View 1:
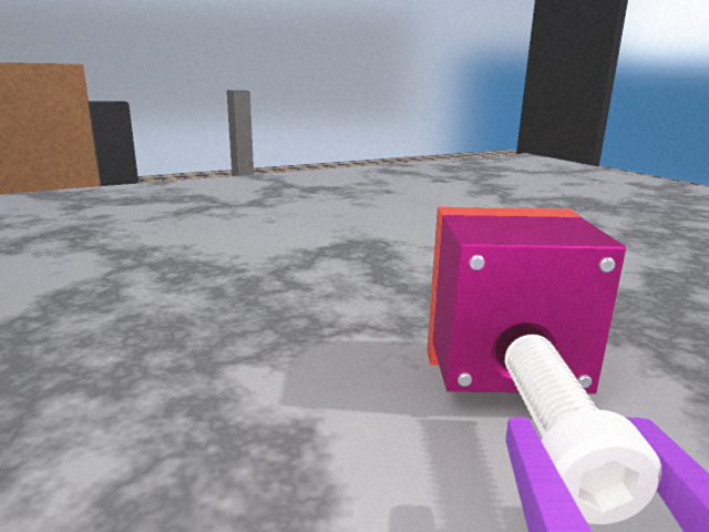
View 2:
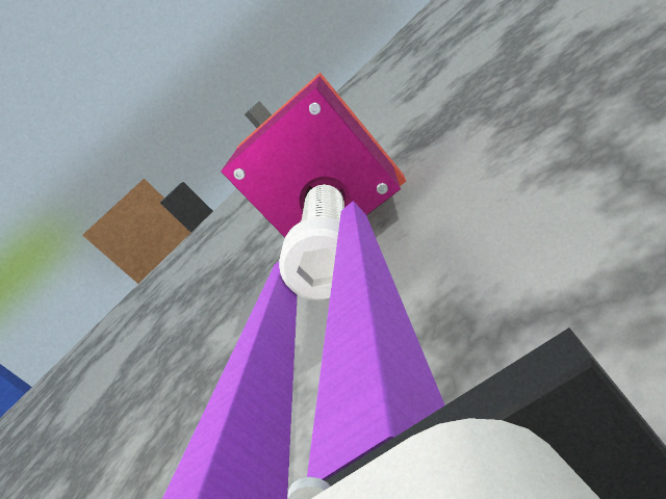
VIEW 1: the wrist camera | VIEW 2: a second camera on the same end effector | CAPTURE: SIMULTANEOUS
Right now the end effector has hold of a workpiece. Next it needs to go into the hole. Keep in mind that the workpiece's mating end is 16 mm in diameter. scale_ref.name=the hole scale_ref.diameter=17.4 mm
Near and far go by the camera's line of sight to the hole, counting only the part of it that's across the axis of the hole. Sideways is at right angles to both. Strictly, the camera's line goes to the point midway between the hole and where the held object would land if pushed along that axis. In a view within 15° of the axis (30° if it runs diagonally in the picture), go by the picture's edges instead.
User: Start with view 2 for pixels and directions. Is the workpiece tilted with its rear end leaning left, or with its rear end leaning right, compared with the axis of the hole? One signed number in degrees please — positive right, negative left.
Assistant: 0
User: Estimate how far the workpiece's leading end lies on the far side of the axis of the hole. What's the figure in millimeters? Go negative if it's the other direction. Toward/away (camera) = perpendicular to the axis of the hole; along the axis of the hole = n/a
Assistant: -0.9
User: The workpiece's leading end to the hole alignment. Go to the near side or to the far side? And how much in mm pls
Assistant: Far side, 0.9 mm
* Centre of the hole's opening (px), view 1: (523, 351)
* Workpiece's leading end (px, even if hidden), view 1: (529, 355)
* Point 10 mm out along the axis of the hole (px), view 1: (533, 368)
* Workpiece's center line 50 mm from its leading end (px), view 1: (595, 464)
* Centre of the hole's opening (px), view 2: (325, 201)
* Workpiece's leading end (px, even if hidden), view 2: (324, 202)
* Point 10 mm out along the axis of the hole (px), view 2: (324, 210)
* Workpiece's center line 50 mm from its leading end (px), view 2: (320, 257)
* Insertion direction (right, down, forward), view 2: [0.00, -0.41, 0.91]
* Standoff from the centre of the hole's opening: 3.8 mm
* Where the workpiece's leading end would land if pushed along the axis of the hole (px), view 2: (324, 199)
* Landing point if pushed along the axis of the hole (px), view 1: (525, 349)
